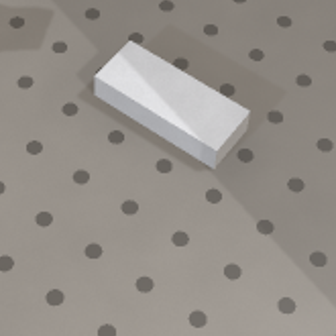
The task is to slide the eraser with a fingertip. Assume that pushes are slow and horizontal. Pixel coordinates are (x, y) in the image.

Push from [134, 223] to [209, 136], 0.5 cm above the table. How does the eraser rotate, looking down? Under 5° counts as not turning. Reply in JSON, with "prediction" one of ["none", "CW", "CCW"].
{"prediction": "CCW"}
